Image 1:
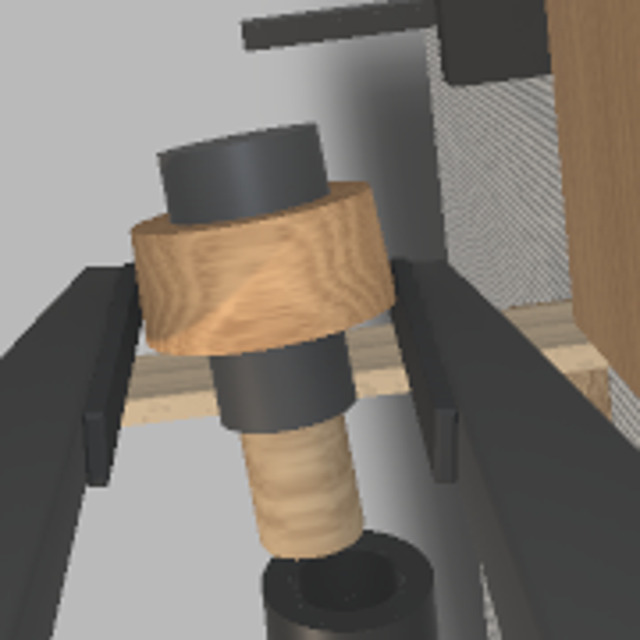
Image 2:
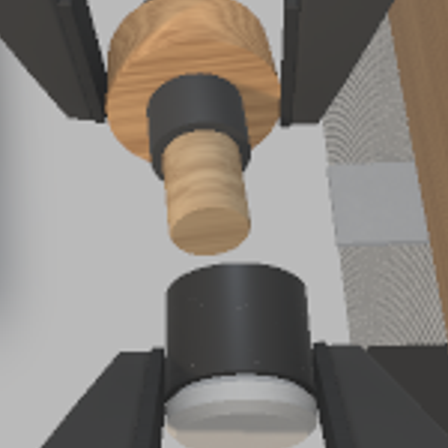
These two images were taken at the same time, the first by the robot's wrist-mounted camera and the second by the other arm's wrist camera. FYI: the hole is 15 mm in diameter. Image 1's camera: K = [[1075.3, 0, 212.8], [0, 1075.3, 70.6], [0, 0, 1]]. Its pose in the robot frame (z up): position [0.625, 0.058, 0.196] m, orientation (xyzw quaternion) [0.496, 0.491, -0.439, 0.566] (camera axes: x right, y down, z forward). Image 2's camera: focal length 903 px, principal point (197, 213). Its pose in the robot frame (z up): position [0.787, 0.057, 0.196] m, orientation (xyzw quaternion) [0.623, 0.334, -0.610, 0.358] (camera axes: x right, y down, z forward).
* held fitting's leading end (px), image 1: (312, 534)
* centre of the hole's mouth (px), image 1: (346, 576)
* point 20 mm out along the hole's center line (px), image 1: (332, 444)
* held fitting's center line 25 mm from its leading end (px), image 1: (278, 354)
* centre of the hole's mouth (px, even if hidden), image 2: (236, 295)
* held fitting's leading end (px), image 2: (210, 232)
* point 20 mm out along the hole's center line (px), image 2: (232, 198)
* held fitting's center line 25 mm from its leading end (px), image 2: (197, 129)
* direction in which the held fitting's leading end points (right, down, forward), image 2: [0.09, 0.78, -0.62]
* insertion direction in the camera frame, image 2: [0.01, 0.85, -0.52]
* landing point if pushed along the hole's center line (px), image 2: (211, 283)
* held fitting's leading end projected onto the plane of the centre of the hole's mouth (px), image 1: (320, 601)
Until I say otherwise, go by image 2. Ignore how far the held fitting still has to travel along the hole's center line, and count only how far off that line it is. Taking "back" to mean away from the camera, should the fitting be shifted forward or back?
back
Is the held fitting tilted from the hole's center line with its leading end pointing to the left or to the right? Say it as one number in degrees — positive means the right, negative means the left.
5
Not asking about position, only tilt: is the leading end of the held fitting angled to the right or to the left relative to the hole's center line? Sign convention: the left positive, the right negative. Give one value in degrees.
-5
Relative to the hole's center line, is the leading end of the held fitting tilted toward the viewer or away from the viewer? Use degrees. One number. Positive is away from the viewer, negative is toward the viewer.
-7
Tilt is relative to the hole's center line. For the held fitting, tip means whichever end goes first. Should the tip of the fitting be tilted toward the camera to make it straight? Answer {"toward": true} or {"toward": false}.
{"toward": false}
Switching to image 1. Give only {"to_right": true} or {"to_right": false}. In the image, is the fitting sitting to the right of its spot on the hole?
{"to_right": false}
